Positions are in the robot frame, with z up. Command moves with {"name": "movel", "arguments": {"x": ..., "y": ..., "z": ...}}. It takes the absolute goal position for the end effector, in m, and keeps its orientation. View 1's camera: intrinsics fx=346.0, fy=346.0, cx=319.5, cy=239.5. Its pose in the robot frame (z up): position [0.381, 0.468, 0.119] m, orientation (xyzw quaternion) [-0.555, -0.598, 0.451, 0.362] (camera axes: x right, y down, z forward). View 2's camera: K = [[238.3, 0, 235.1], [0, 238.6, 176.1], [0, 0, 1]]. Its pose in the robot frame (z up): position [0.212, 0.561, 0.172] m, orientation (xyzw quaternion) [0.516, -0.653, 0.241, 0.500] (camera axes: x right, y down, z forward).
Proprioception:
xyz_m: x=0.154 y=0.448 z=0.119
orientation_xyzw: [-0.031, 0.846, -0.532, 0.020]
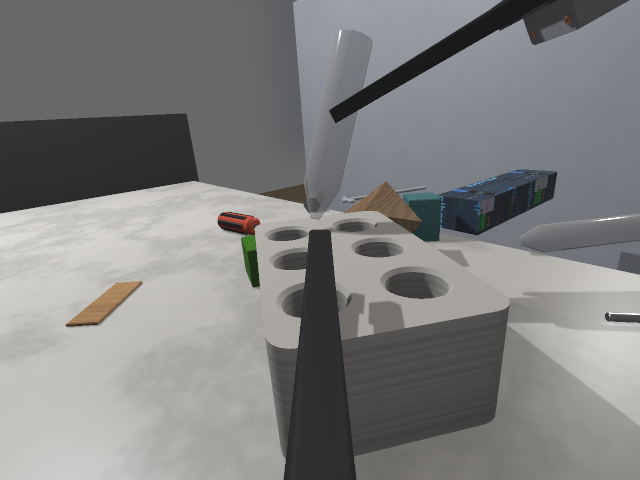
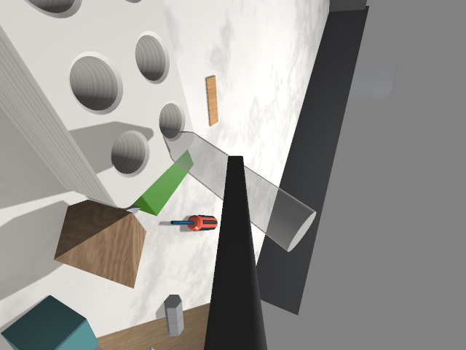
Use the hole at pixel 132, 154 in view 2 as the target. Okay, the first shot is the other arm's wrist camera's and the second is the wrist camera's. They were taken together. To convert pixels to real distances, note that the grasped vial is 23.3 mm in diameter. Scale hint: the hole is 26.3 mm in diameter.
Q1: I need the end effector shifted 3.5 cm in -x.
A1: {"name": "movel", "arguments": {"x": 0.119, "y": 0.448, "z": 0.119}}
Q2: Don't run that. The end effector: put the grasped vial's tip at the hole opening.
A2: {"name": "movel", "arguments": {"x": 0.145, "y": 0.473, "z": 0.112}}
